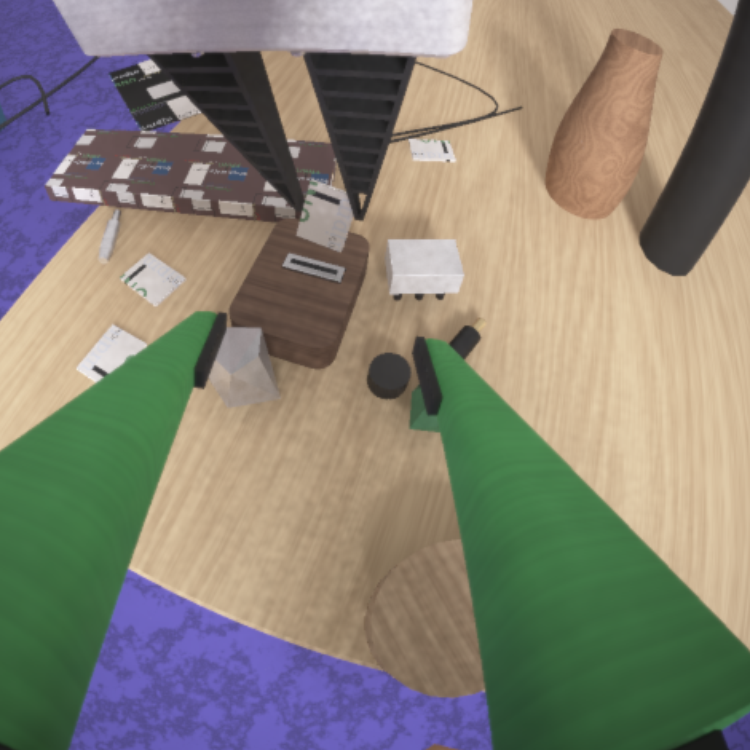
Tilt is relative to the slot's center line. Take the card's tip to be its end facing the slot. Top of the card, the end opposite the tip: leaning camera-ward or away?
Away
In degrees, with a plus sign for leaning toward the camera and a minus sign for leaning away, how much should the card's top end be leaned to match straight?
+11.1°
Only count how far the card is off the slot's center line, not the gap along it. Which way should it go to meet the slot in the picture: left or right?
Left
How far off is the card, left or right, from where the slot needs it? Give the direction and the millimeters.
2.4 mm right
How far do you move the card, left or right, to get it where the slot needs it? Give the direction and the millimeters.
2.4 mm left
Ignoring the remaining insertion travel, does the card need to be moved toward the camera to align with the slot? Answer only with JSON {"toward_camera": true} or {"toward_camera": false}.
{"toward_camera": true}
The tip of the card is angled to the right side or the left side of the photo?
It is angled to the left side.
